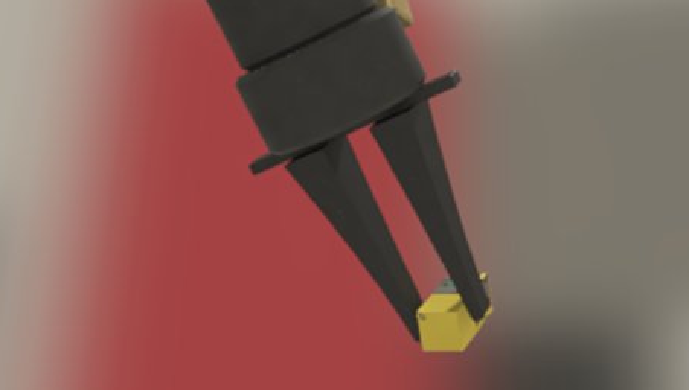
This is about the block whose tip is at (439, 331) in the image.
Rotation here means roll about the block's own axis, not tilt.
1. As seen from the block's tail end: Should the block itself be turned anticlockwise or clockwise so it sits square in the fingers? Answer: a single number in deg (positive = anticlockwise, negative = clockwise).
-18

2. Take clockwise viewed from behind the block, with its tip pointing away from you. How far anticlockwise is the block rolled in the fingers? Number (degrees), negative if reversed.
18

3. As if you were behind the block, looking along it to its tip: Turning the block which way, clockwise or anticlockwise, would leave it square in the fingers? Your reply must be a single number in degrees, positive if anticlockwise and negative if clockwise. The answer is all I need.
-18

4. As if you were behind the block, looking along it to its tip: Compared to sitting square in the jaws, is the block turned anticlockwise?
Yes
